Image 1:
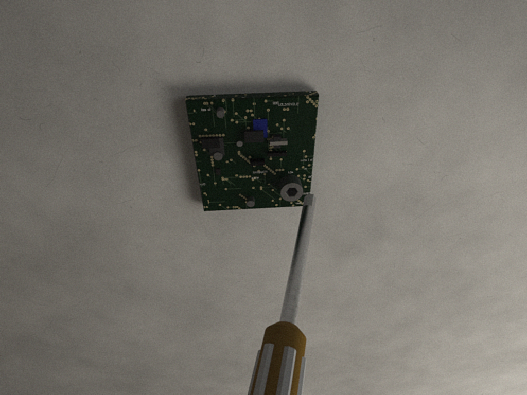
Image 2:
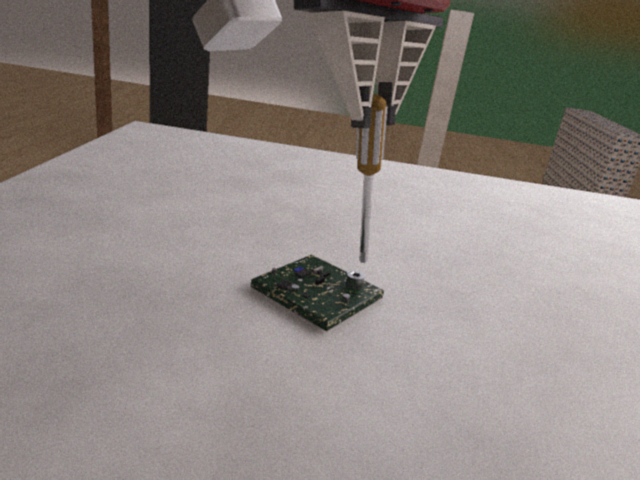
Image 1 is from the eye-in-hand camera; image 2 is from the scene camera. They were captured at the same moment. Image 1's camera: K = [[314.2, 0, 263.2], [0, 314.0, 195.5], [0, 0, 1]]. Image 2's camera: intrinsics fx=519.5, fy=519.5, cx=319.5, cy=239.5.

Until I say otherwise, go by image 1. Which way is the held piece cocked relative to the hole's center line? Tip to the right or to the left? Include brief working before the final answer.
Tip at (310, 197)
50 mm back along its center line: (296, 273)
If it were straight, that would be at (332, 270)
The difference has a component of 35.3 px to the left
At about 2.42 px/mm, that's 35.3 / 2.42 = 14.6 mm
Its back end leans asin(14.6 / 50) = 17° that way, so its tip points to the right
Final answer: Right

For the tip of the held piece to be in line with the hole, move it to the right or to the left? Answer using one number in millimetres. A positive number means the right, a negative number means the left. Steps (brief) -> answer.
Tip at (310, 197), hole at (291, 192)
Gap along the axis ≈ 7.4 mm
Pushed straight in, it lands at (308, 189)
Its miss has a component of 16.4 px to the right
Scale that way ≈ 1.81 px/mm
Offset = 16.4 / 1.81 = 9.1 mm
Final answer: -9.1
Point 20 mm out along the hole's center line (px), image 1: (297, 215)
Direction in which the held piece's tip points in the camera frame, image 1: [0.23, -0.63, 0.74]
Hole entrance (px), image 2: (356, 274)
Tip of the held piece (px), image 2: (363, 260)
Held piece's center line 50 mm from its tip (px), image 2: (366, 203)
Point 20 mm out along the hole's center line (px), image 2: (360, 249)
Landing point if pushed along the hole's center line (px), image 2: (361, 270)

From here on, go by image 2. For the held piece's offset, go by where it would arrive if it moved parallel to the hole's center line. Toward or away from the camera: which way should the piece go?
Toward the camera

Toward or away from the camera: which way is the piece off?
Away from the camera
